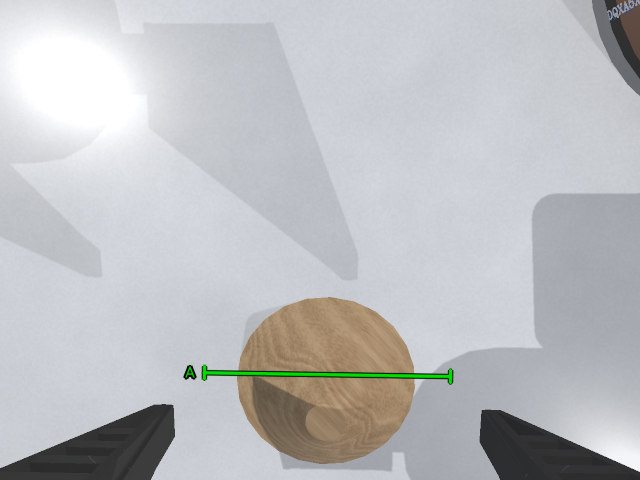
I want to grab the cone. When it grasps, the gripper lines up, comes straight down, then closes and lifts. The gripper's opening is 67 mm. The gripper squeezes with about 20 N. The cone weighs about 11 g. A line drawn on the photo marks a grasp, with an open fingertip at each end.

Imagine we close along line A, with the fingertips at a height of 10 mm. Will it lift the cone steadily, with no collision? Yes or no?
No
